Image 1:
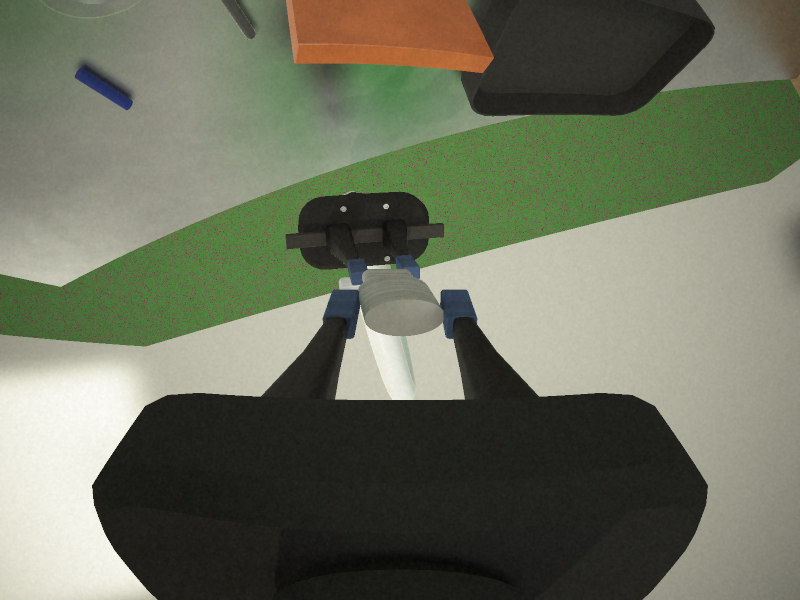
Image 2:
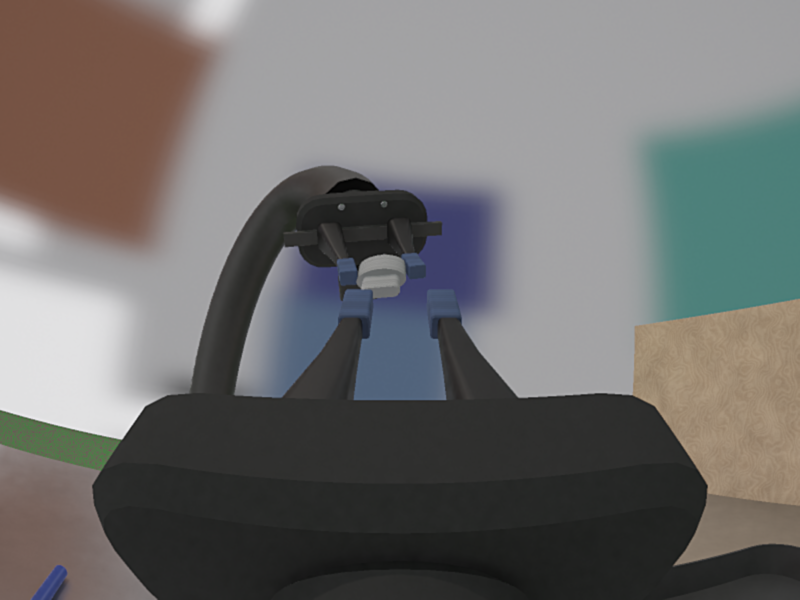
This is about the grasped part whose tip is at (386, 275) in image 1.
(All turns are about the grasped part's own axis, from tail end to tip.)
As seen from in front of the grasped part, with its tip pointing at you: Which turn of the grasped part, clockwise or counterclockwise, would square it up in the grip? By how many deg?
clockwise, 5°

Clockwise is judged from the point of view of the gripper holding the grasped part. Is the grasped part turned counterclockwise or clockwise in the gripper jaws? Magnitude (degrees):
clockwise, 5°
